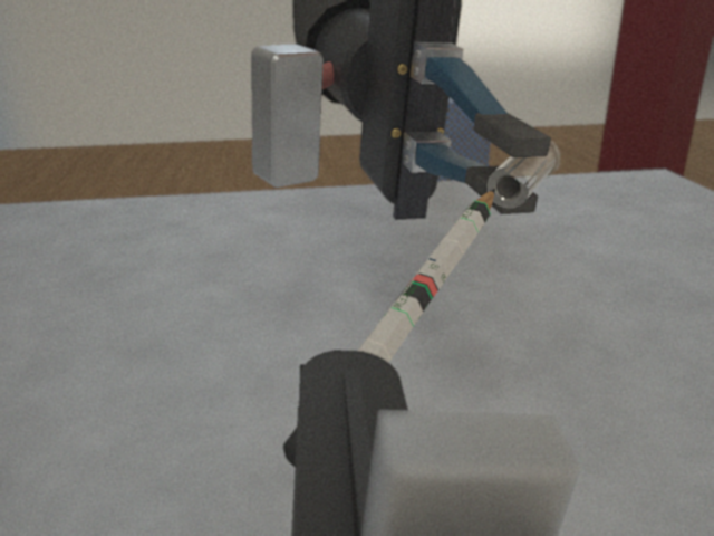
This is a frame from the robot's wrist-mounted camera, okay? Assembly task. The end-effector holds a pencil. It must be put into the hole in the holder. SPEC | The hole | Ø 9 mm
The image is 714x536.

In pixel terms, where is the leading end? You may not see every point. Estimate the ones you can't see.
(494, 189)
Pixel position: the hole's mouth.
(507, 187)
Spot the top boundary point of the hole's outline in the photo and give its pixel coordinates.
(509, 176)
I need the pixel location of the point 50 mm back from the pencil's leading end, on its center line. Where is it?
(441, 262)
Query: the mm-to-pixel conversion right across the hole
2.7
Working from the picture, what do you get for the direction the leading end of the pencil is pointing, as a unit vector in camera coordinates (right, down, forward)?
[0.47, -0.51, 0.72]
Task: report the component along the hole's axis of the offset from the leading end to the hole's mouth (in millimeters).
14.5 mm
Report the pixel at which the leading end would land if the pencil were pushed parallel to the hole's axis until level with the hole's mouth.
(506, 177)
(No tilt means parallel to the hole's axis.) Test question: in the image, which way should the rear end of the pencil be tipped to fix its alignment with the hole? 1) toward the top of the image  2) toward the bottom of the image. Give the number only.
1
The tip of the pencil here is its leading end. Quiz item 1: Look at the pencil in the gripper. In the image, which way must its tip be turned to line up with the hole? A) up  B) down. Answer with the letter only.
B
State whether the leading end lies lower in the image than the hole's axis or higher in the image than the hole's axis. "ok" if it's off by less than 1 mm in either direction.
higher
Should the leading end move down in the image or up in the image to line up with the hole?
down
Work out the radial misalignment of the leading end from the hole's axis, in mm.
3.9 mm
